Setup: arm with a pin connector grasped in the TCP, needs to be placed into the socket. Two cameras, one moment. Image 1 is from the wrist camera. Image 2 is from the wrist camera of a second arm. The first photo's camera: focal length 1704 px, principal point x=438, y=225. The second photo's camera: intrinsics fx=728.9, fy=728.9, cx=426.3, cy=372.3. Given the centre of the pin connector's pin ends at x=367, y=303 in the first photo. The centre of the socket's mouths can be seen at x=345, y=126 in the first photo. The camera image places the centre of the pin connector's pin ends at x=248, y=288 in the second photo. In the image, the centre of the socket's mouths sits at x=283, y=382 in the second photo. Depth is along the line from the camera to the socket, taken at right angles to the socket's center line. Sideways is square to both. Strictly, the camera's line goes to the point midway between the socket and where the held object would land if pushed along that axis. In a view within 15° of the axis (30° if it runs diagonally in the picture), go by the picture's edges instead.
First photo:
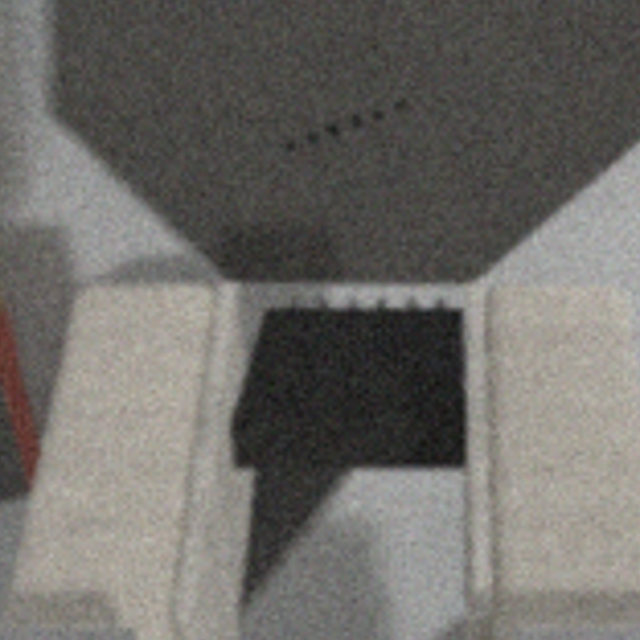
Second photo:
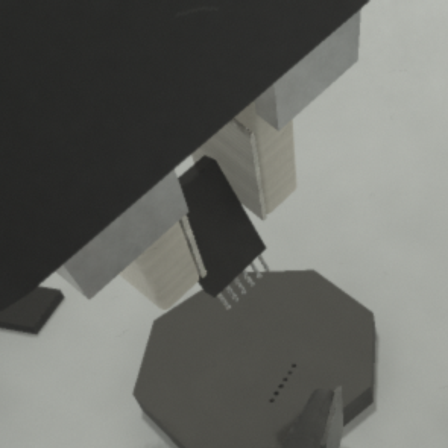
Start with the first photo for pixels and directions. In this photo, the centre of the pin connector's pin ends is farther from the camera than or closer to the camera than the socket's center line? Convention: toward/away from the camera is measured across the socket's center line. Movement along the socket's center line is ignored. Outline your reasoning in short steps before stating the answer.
The first photo: tip at x=367, y=303, socket at x=345, y=126
The second photo: tip at x=248, y=288, socket at x=283, y=382
Let g be the gap along the axis, d the offset away from the first photo's camera, and s the offset to the right in the first photo
s ≈ -3.5 mm
In the first photo it looks 14.9 mm out along the axis: 0.33 g + 0.94 d + 0.03 s = 14.9
In the second photo it looks 22.6 mm out along the axis: 0.63 g - 0.53 d + 0.57 s = 22.6
Solving: g = 40.5 mm, d = 1.7 mm
So: Farther
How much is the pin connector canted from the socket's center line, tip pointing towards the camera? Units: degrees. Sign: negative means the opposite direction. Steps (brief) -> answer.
Tip at x=367, y=303
30 mm back along its center line: x=350, y=438
If it were straight, that would be at x=422, y=478
The difference has a component of 57.0 px closer to the camera
At about 12.45 px/mm, that's 57.0 / 12.45 = 4.6 mm
Its rear end leans asin(4.6 / 30) = 9° that way, so its tip points farther from the camera
So: -9
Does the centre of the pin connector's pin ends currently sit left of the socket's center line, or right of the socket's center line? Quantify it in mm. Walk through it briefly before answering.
Tip at x=367, y=303, socket at x=345, y=126
Gap along the axis ≈ 40.3 mm
Pushed straight in, it lands at x=319, y=150
Its miss has a component of 32.2 px left
Scale that way ≈ 9.29 px/mm
Offset = 32.2 / 9.29 = 3.5 mm
So: Left, 3.5 mm
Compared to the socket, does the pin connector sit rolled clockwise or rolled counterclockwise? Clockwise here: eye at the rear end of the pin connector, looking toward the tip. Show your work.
Across its tip, its midline runs from x=290, y=303 to x=445, y=303
Matched to the socket, that would run from x=294, y=326 to x=441, y=280
So it's rolled about 18° clockwise
So: Clockwise
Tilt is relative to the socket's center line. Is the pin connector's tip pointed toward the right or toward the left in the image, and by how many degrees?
Toward the right, 7°
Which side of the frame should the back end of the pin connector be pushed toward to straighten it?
Right
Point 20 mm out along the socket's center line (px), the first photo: x=369, y=191
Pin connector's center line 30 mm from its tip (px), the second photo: x=183, y=188
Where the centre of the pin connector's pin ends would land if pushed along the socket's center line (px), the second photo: x=282, y=393
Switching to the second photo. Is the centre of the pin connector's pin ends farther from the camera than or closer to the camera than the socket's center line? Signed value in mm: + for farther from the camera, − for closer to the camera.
-3.6
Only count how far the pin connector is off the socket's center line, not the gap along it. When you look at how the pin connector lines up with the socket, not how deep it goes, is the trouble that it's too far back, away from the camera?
No
